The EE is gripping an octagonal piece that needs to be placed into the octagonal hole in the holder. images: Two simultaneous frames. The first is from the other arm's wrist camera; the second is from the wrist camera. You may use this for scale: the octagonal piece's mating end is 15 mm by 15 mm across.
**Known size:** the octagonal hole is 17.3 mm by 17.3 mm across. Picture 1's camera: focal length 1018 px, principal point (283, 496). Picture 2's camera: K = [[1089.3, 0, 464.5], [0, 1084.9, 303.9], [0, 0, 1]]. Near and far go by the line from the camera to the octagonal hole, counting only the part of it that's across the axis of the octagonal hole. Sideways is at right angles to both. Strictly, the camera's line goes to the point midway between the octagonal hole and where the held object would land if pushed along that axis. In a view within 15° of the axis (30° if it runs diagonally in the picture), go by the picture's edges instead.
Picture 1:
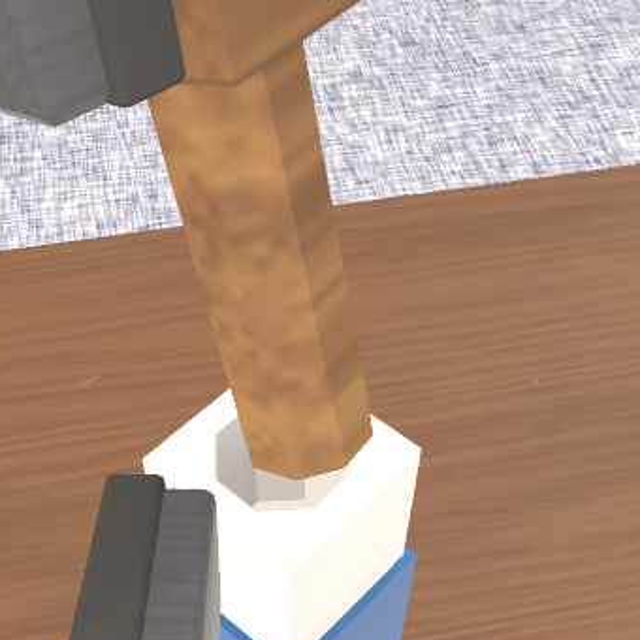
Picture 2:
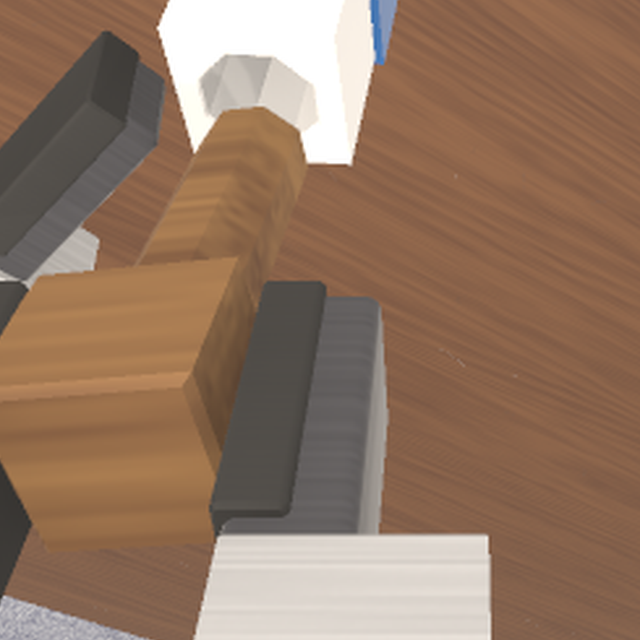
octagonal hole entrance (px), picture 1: (282, 452)
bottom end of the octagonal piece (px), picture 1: (309, 441)
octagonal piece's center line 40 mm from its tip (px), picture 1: (235, 124)
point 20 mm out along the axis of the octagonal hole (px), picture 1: (280, 344)
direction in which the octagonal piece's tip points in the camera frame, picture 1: [0.20, 0.73, 0.65]
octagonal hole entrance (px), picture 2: (259, 101)
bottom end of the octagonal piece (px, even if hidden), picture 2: (256, 150)
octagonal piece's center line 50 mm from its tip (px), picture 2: (166, 351)
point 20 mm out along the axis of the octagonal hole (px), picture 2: (229, 197)
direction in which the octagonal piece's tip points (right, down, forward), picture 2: [0.05, -0.58, 0.82]
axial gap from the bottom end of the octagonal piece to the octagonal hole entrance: 6 mm
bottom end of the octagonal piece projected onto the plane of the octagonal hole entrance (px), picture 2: (265, 123)
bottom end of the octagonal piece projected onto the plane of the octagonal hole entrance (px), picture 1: (309, 470)

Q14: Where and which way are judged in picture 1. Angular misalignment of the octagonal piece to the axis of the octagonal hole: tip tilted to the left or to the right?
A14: right

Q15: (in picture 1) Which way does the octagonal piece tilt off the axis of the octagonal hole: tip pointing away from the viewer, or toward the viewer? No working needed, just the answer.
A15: toward

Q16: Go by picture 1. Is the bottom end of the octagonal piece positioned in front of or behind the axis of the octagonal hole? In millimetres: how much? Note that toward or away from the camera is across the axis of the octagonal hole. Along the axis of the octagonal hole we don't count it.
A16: in front, 3 mm
